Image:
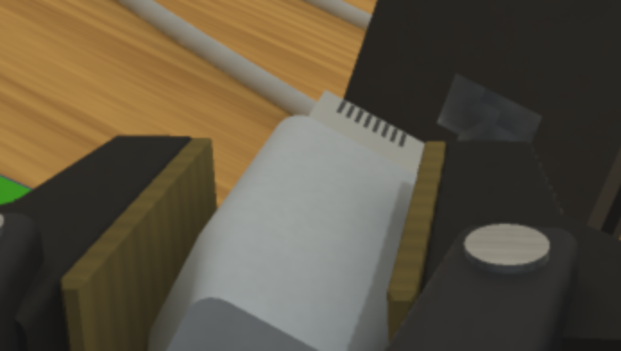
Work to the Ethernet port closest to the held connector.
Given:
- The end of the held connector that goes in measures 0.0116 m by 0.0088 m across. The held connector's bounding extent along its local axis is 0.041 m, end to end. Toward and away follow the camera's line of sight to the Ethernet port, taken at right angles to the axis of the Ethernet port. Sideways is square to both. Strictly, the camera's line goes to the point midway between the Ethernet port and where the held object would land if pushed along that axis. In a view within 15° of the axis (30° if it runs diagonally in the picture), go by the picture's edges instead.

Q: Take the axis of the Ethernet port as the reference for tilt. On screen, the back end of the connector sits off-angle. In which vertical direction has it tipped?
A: Down
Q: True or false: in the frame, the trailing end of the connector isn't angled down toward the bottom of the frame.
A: False
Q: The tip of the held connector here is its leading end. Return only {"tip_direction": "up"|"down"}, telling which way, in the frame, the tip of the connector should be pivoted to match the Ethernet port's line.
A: {"tip_direction": "down"}
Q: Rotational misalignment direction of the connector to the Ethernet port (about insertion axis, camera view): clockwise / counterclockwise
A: clockwise
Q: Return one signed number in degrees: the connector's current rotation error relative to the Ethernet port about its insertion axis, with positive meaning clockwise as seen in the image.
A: 9
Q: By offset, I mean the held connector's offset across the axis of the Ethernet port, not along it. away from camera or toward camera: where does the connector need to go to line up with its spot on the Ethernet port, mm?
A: toward camera, 3.2 mm
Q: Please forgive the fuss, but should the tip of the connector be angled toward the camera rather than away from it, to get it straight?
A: Yes
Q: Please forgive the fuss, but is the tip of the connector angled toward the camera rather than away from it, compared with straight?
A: No
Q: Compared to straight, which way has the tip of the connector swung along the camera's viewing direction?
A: Away from the camera
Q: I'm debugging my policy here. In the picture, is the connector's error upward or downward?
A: Upward
